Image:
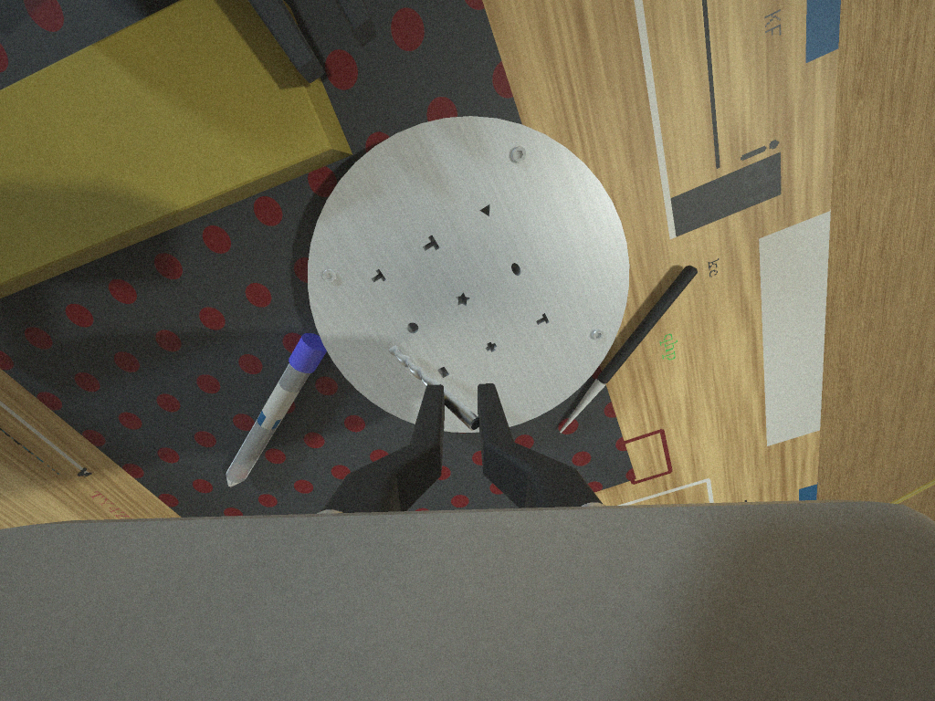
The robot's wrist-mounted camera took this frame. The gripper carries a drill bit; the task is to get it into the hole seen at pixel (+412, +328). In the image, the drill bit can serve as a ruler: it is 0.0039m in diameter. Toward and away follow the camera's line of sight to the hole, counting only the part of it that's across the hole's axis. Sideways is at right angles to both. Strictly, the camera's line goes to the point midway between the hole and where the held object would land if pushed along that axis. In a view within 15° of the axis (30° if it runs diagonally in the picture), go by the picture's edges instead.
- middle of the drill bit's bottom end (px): (392, 348)
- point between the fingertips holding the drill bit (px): (461, 399)
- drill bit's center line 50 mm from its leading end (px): (467, 417)
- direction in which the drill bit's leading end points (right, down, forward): [-0.57, -0.40, 0.72]
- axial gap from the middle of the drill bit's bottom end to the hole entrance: 4.8 mm
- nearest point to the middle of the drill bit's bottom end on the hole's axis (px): (411, 332)
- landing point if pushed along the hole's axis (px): (394, 343)
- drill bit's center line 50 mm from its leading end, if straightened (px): (360, 431)

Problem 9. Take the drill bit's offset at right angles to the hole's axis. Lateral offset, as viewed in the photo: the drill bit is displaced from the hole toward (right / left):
Left

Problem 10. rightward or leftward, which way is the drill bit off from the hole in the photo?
leftward

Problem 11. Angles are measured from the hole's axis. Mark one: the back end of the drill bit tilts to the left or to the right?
right

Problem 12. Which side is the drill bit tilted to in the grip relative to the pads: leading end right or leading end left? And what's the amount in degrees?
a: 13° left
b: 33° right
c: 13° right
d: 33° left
d

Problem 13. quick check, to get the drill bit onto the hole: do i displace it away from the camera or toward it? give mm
toward the camera, 8.8 mm

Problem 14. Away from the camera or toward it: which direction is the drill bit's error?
Away from the camera.
